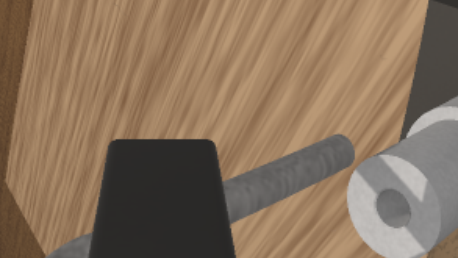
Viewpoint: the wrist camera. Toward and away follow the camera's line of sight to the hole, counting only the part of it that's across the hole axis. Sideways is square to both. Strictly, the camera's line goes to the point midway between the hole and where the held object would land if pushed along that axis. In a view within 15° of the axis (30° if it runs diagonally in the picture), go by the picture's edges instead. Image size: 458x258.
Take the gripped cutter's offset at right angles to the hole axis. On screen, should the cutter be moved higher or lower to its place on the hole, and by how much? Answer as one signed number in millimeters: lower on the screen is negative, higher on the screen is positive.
-10.2 mm
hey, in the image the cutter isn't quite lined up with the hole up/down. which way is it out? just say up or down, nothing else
up
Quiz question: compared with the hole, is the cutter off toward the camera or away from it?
Away from it
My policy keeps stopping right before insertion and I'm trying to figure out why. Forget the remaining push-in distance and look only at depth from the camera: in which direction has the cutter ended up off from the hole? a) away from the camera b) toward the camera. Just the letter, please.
a
